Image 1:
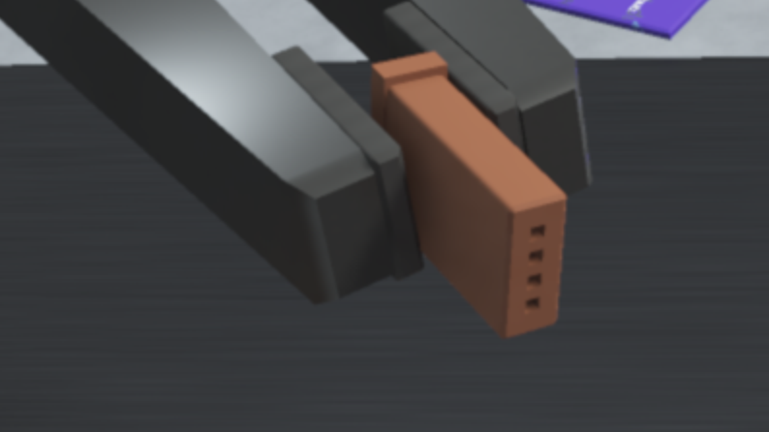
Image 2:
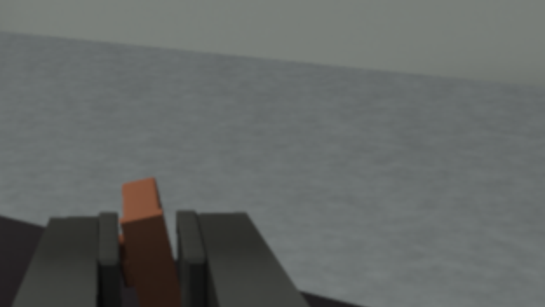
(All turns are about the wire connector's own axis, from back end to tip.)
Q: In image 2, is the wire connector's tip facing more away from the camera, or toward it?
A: Away
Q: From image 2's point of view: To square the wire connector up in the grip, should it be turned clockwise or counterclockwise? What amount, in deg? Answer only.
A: 11° clockwise
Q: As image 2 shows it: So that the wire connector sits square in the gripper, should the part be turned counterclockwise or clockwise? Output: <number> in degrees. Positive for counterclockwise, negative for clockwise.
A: -11
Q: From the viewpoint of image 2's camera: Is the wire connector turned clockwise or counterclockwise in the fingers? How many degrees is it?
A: 11° counterclockwise
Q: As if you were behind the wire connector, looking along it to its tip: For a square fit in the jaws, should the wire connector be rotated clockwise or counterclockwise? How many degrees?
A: 11° clockwise
